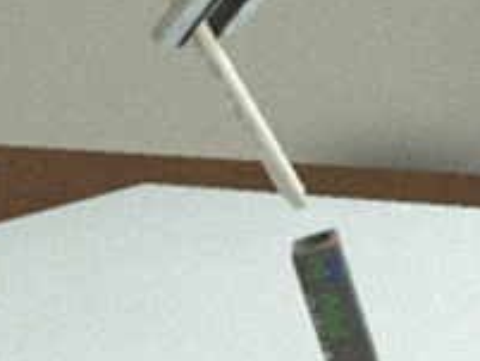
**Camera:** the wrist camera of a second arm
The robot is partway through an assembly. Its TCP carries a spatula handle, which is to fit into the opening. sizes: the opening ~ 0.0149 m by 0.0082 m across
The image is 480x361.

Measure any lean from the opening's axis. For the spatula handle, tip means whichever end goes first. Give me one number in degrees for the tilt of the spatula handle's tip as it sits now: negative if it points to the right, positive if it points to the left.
-12°
